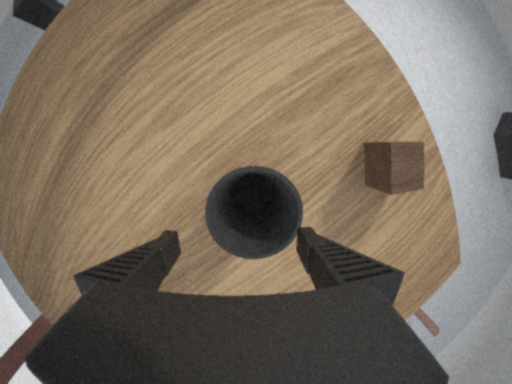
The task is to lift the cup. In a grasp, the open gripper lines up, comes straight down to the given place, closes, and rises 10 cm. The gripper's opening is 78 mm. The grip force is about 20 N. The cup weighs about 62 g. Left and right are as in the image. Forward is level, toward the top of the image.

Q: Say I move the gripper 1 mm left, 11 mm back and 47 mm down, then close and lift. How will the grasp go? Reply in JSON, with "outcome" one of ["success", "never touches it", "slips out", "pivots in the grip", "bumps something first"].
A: {"outcome": "bumps something first"}

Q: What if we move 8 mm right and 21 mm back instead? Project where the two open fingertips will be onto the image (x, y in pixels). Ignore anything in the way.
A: (194, 269) and (305, 265)

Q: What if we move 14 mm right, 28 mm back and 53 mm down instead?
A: (215, 246) and (297, 243)
